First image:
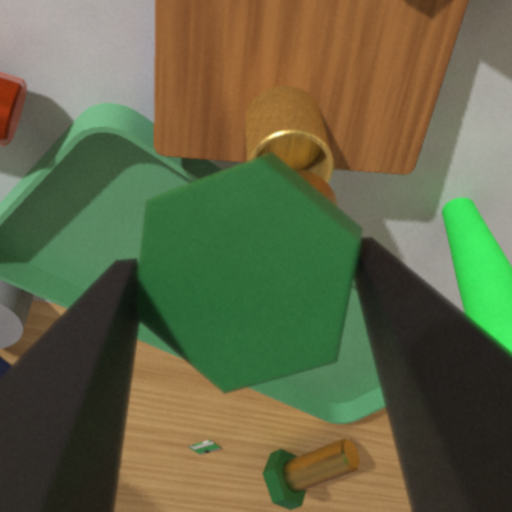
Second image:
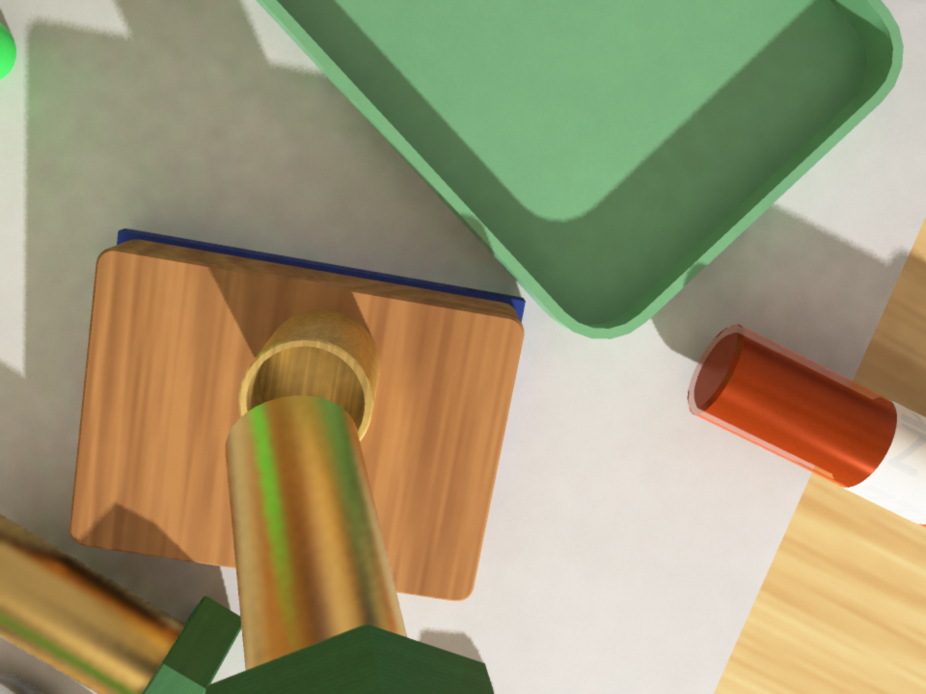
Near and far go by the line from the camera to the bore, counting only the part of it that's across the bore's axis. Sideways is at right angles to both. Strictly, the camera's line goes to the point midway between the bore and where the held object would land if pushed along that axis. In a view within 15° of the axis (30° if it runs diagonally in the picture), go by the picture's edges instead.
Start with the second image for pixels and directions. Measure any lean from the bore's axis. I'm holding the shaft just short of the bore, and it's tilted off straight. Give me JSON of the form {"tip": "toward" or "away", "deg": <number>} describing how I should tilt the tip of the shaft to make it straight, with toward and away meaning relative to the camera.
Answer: {"tip": "away", "deg": 19.9}
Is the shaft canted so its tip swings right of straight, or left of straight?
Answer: Left
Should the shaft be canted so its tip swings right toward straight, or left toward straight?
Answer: Right
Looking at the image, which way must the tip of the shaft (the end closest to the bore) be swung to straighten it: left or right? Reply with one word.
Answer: right
